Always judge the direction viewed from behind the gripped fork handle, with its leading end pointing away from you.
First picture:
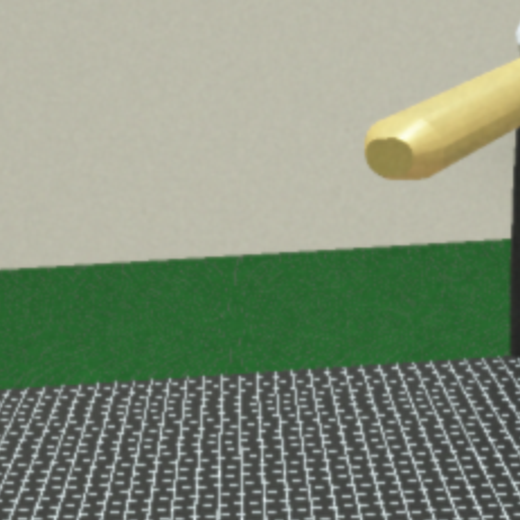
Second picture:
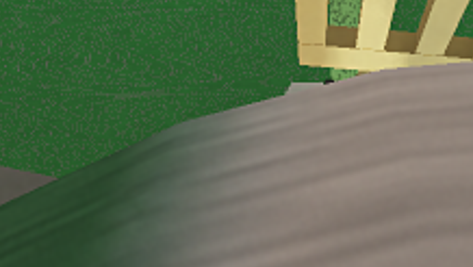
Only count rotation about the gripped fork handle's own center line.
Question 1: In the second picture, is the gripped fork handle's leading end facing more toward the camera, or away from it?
Away
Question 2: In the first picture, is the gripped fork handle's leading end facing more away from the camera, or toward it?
Toward
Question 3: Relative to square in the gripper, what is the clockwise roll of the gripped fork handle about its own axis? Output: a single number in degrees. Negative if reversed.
5.2
